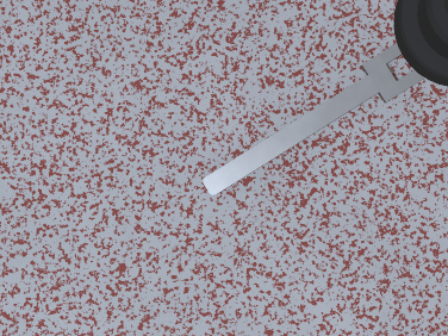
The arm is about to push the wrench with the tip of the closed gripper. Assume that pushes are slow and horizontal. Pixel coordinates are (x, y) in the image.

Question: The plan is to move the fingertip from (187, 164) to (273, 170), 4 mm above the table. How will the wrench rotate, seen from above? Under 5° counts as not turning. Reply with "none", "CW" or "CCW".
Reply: CCW
